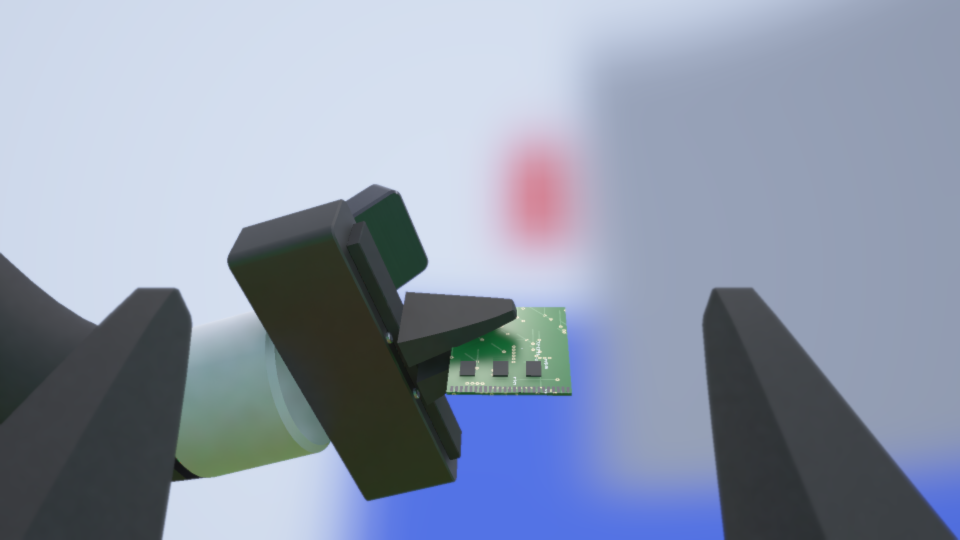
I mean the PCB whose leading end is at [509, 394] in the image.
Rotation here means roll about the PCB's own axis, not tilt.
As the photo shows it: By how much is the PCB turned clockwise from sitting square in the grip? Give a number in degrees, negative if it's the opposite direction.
+17

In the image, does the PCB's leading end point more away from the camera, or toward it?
Toward
